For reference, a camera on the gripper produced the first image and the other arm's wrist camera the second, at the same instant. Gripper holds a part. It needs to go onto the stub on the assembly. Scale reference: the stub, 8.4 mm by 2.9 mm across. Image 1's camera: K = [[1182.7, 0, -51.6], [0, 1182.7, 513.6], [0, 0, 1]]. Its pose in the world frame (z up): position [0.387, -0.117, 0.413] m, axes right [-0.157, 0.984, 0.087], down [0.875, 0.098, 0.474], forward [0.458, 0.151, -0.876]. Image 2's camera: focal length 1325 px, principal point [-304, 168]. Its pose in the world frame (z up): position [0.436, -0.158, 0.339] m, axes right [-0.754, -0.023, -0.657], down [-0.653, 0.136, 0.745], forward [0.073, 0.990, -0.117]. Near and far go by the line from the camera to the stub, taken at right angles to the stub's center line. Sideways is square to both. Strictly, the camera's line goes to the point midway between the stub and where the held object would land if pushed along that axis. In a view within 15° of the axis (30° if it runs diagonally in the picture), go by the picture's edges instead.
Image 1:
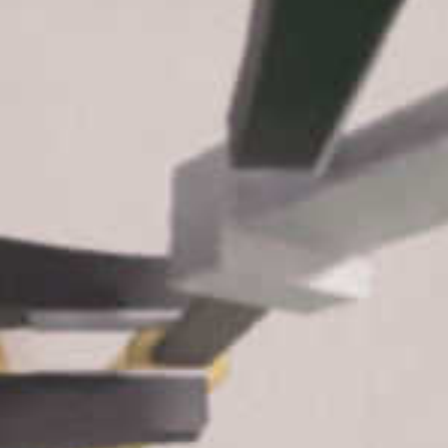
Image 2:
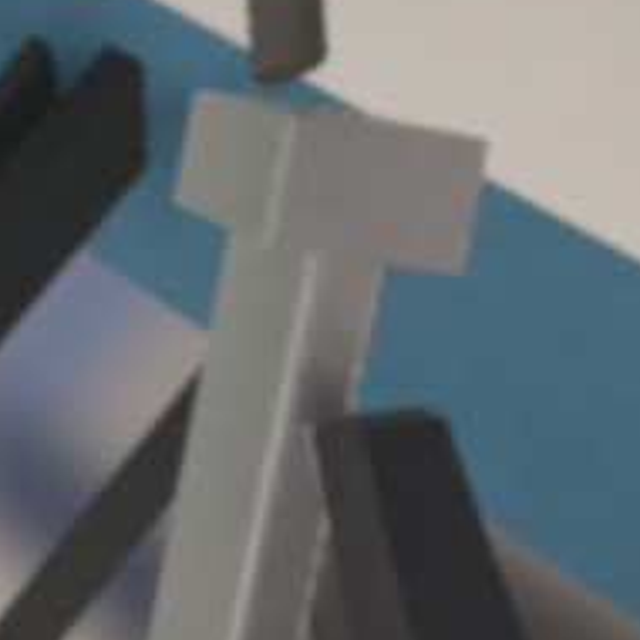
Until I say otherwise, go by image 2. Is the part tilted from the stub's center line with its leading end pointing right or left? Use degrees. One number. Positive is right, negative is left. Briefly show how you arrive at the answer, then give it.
Leading end at [329, 111]
30 mm back along its center line: [241, 537]
If it were straight, that would be at [364, 578]
The difference has a component of 123.5 px left
At about 16.52 px/mm, that's 123.5 / 16.52 = 7.5 mm
Its rear end leans asin(7.5 / 30) = 14° that way, so its leading end points right
=> 14
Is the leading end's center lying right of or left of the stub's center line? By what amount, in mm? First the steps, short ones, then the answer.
Leading end at [329, 111], stub at [289, 77]
Gap along the axis ≈ 3.3 mm
Pushed straight on, it lands at [325, 63]
Its miss has a component of 37.1 px right
Scale that way ≈ 16.08 px/mm
Offset = 37.1 / 16.08 = 2.3 mm
=> right, 2.3 mm
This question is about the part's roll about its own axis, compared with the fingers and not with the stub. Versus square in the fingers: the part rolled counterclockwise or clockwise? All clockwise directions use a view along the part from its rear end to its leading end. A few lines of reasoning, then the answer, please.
Across its leading end, its midline runs from [236, 98] to [422, 125]
Square in the fingers, that would run from [234, 98] to [425, 125]
So it's rolled about 4° clockwise
=> clockwise
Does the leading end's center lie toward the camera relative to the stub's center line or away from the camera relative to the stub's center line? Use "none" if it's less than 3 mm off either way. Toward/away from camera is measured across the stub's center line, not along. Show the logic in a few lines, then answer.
Image 2: leading end at [329, 111], stub at [289, 77]
Image 1: leading end at [242, 242], stub at [272, 265]
Let g be the gap along the axis, d the offset away from image 2's camera, and s the offset to the right in image 2
s ≈ 2.3 mm
In image 2 it looks 2.5 mm out along the axis: 0.98 g + 0.18 d = 2.5
In image 1 it looks -0.5 mm out along the axis: 0.58 g + 0.75 d + 0.31 s = -0.5
Solving: g = 3.3 mm, d = -4.2 mm
=> toward
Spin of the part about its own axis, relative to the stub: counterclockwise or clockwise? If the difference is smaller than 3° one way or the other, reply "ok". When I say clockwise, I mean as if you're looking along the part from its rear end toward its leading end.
ok
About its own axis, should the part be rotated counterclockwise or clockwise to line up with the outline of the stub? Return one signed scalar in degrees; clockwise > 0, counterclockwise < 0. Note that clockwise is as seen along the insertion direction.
0
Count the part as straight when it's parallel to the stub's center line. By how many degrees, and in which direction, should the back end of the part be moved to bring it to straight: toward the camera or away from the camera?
11°, toward the camera
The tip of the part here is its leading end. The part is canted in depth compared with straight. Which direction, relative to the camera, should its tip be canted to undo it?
Away from the camera
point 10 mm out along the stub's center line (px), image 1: [317, 220]
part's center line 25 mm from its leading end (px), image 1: [440, 163]
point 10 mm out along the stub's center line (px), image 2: [299, 219]
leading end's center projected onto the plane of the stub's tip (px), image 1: [229, 257]
